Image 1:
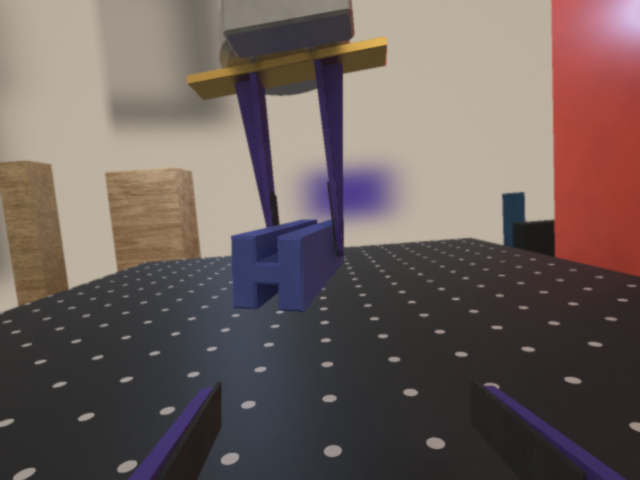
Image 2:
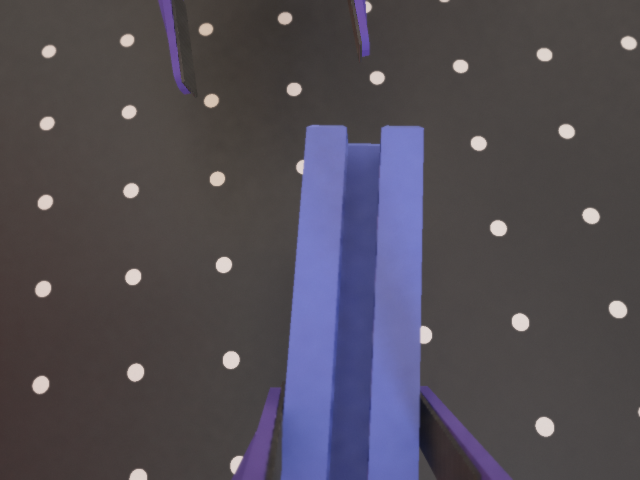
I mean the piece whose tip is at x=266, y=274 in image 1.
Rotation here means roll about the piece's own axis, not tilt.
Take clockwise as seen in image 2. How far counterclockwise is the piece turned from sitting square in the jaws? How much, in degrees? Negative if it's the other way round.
+8

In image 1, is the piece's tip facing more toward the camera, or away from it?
toward
